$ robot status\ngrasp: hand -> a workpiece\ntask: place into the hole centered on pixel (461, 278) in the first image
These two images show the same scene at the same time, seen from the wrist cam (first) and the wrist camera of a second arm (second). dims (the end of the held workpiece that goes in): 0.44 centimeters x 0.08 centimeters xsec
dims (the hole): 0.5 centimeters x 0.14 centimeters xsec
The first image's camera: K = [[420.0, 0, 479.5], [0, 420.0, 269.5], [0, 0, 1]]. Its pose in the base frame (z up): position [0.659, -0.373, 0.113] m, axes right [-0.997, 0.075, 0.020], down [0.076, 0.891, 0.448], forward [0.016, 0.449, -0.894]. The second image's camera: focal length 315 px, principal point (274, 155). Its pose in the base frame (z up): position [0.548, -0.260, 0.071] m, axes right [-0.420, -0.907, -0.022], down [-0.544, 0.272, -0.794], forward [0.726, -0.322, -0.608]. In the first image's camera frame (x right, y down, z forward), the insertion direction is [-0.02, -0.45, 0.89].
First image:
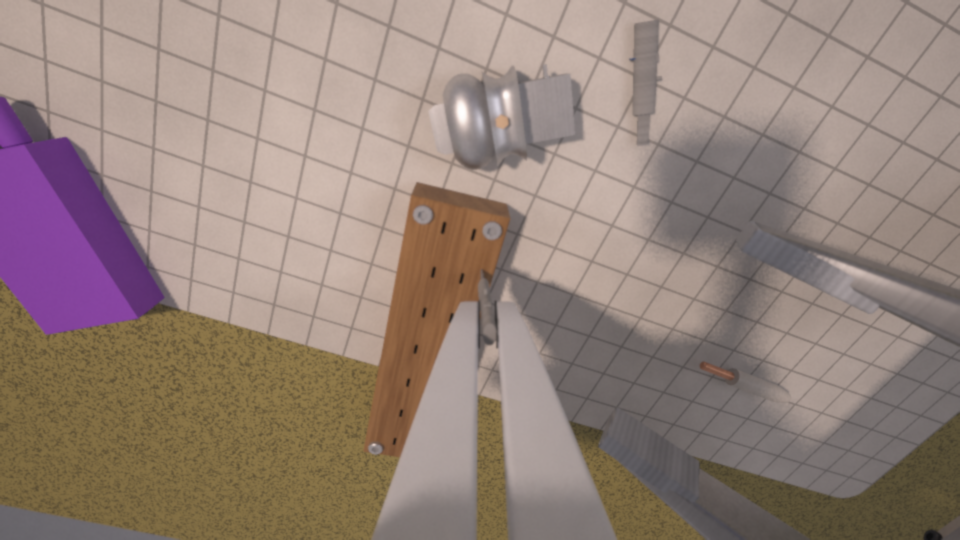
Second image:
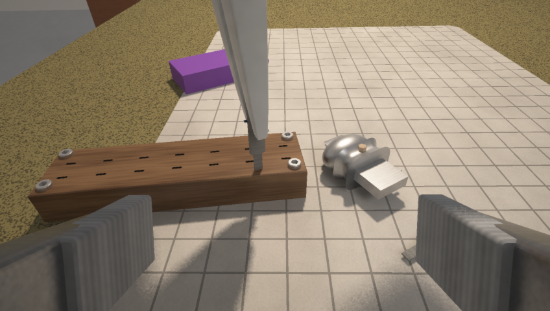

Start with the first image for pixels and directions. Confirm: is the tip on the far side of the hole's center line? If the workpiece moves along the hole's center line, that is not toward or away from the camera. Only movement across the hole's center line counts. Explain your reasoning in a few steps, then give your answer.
The first image: tip at (481, 273), hole at (461, 278)
The second image: tip at (258, 169), hole at (250, 161)
Let g be the gap along the axis, d the offset away from the first image's camera, and s the offset to the right in the first image
s ≈ 7.6 mm
In the first image it looks -2.0 mm out along the axis: 0.47 g + 0.88 d - 0.04 s = -2.0
In the second image it looks -4.1 mm out along the axis: 0.79 g - 0.15 d - 0.6 s = -4.1
Solving: g = 0.2 mm, d = -2.0 mm
Answer: no
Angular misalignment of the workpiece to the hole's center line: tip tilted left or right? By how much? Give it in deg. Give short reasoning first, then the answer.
Tip at (481, 273)
30 mm back along its center line: (487, 317)
If it were straight, that would be at (483, 317)
The difference has a component of 3.5 px right
At about 3.17 px/mm, that's 3.5 / 3.17 = 1.1 mm
Its rear end leans asin(1.1 / 30) = 2° that way, so its tip points left
Answer: 2° left
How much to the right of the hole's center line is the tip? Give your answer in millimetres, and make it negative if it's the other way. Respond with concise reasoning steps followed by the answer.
Tip at (481, 273), hole at (461, 278)
Gap along the axis ≈ 0.2 mm
Pushed straight in, it lands at (481, 273)
Its miss has a component of 19.9 px right
Scale that way ≈ 2.63 px/mm
Offset = 19.9 / 2.63 = 7.6 mm
Answer: 7.6
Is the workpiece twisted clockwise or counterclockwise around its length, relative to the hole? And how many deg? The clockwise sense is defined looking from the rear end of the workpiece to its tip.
14° counterclockwise
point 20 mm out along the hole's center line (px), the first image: (460, 306)
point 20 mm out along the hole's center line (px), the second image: (247, 128)
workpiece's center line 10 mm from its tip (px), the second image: (257, 153)
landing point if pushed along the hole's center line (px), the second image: (258, 169)
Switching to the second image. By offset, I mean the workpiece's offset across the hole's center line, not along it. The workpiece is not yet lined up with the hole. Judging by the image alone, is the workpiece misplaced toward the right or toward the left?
Toward the right
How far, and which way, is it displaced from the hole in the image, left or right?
3.8 mm right
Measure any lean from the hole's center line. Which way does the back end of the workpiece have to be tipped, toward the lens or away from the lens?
Away from the lens
